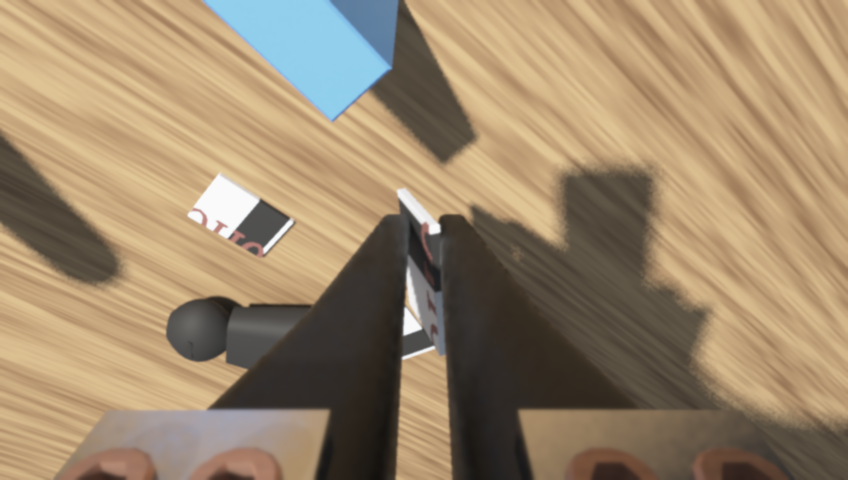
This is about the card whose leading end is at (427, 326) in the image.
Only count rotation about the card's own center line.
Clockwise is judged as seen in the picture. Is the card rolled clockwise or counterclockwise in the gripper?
Counterclockwise
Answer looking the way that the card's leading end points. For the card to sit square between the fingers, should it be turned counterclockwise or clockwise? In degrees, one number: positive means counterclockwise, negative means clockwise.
-18
